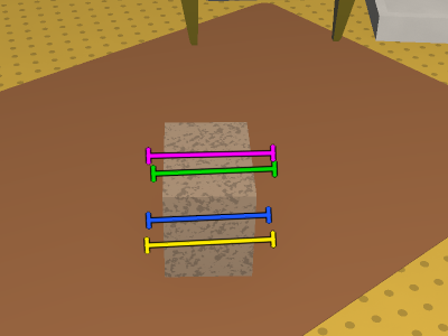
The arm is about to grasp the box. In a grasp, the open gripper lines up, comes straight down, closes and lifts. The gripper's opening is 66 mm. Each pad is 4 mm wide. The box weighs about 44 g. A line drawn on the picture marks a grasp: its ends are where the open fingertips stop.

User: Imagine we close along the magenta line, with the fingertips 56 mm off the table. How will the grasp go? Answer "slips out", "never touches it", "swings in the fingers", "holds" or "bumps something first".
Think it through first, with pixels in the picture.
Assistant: Open fingertips: [148, 155] and [273, 153]
Way in: clear.
Between the pads: nothing. They close 2 mm short of it.
Answer: never touches it
